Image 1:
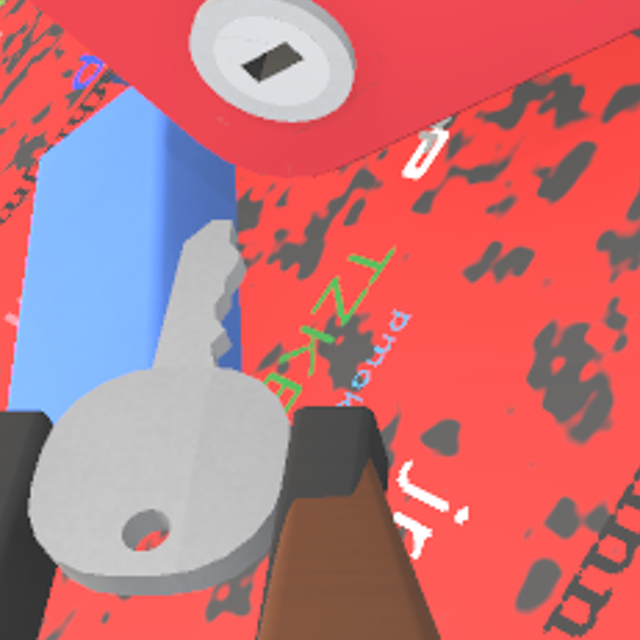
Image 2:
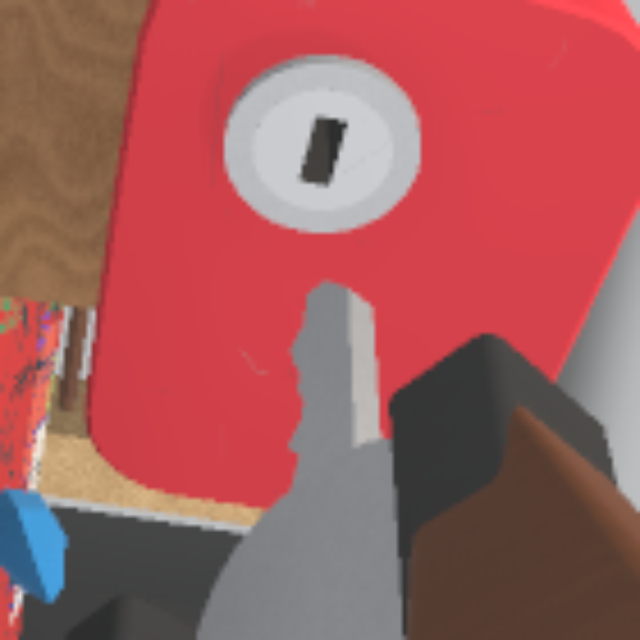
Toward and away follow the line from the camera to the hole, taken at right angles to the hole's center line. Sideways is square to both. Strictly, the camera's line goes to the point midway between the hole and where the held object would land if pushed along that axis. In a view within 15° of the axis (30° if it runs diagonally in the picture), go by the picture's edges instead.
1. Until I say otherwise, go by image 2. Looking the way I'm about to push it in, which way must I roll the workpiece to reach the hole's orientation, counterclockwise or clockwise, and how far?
Counterclockwise, 30.6°.
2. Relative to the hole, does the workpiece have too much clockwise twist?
Yes.
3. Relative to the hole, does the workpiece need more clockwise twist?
No.
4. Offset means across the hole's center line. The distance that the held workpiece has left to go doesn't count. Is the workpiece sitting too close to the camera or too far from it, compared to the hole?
Too close
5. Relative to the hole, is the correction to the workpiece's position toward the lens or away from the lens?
Away from the lens
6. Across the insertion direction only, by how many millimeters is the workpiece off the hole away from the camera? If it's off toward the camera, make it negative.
-1 mm
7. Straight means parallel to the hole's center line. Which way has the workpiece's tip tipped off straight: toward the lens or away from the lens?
Toward the lens, by 3.1°.
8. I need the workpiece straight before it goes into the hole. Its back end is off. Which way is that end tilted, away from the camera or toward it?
Away from the camera.
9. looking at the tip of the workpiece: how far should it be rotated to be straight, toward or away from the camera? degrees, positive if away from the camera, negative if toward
+3.1°
